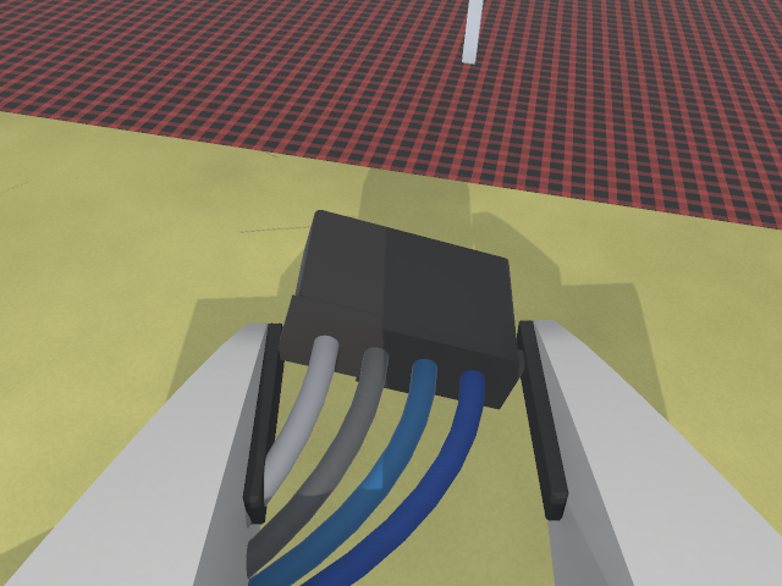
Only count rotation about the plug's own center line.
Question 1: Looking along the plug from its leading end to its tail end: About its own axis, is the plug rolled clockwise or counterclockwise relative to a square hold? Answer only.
counterclockwise

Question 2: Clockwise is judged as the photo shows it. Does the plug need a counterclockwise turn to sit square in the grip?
yes

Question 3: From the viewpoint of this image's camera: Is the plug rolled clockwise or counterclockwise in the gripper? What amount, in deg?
17° clockwise

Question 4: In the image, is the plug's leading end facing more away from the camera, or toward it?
away
